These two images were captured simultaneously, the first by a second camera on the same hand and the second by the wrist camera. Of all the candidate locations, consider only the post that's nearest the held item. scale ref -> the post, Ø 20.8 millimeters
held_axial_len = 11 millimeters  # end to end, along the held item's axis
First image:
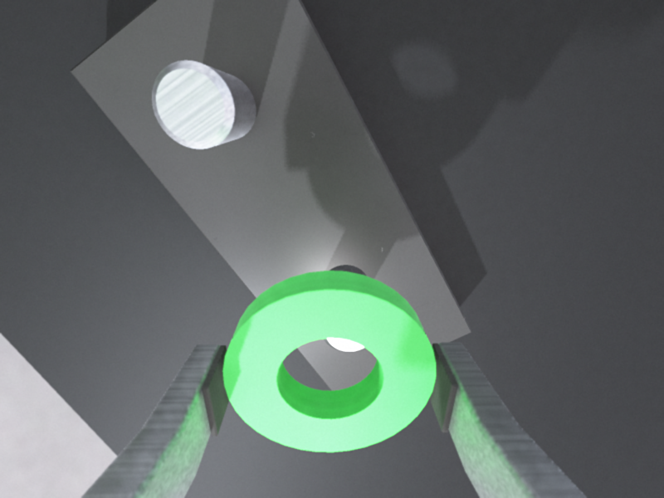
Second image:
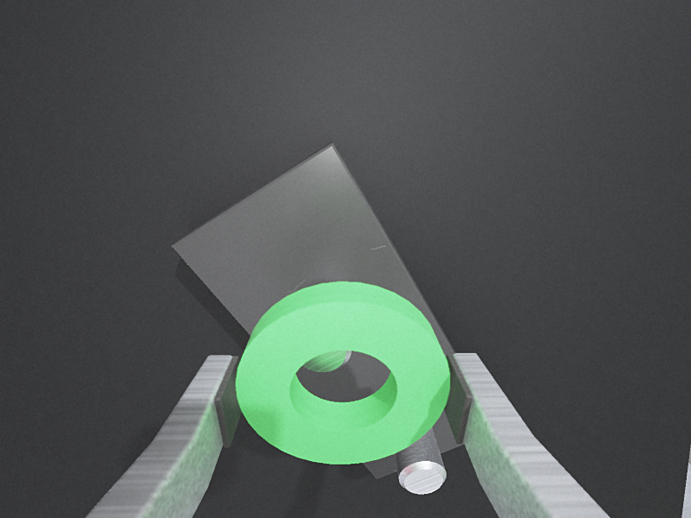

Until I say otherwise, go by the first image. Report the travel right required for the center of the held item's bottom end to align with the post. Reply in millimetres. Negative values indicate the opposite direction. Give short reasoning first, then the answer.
Leading end at [329, 354], post at [350, 331]
Gap along the axis ≈ 8.9 mm
Pushed straight on, it lands at [329, 336]
Its miss has a component of 21.4 px left
Scale that way ≈ 2.94 px/mm
Offset = 21.4 / 2.94 = 7.3 mm
So: 7.3
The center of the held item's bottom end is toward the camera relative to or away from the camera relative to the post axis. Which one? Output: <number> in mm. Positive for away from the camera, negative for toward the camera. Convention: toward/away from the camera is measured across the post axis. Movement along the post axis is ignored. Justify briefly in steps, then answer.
The first image: leading end at [329, 354], post at [350, 331]
The second image: leading end at [343, 366], post at [321, 353]
Let g be the gap along the axis, d the offset away from the first image's camera, and s the offset to the right in the first image
s ≈ -7.3 mm
In the first image it looks 6.3 mm out along the axis: 0.62 g + 0.79 d + 0.04 s = 6.3
In the second image it looks 3.7 mm out along the axis: 0.64 g - 0.76 d + 0.12 s = 3.7
Solving: g = 8.8 mm, d = 1.4 mm
So: 1.4
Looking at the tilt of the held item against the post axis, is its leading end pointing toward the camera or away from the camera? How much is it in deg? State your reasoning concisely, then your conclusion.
If it were straight, the held item would be seen about 42° from end-on
It's seen about 42° from end-on
Its rear end leans 42 - 42 = 0°
So: 0 degrees
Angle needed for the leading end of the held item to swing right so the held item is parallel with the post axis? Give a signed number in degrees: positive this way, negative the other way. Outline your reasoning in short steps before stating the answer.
Leading end at [329, 354]
10 mm back along its center line: [330, 379]
If it were straight, that would be at [330, 379]
The difference has a component of 0.0 px right
At about 3.48 px/mm, that's 0.0 / 3.48 = 0.0 mm
Its rear end leans asin(0.0 / 10) = 0° that way
So: 0
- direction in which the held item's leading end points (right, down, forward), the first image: [-0.02, -0.40, 0.92]
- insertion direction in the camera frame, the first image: [-0.02, -0.40, 0.92]
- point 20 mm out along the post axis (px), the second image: [318, 399]
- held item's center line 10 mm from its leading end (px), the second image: [343, 391]
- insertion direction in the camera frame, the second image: [-0.02, -0.40, 0.92]
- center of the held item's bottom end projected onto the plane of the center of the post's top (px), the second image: [342, 348]
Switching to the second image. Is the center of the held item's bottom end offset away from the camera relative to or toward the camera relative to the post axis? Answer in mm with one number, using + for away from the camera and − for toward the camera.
-2.2
